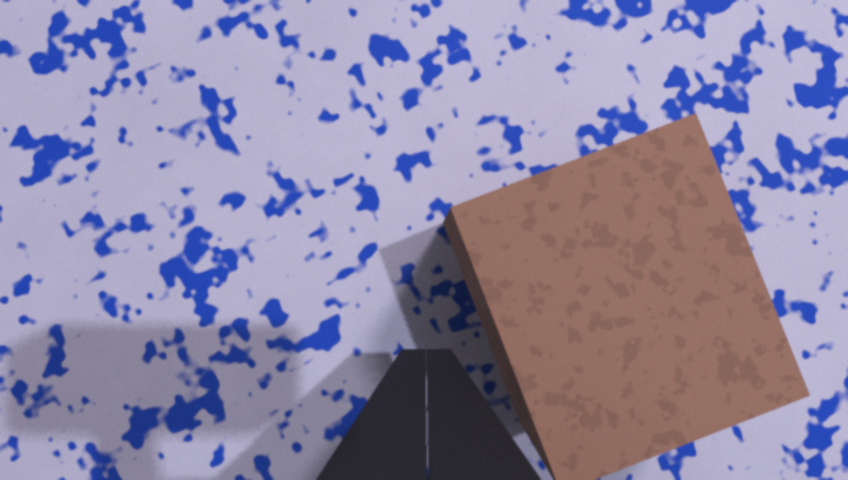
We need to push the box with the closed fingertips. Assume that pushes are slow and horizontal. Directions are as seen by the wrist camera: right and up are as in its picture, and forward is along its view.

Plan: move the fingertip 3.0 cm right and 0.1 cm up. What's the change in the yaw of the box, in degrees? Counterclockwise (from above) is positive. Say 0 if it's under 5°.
19
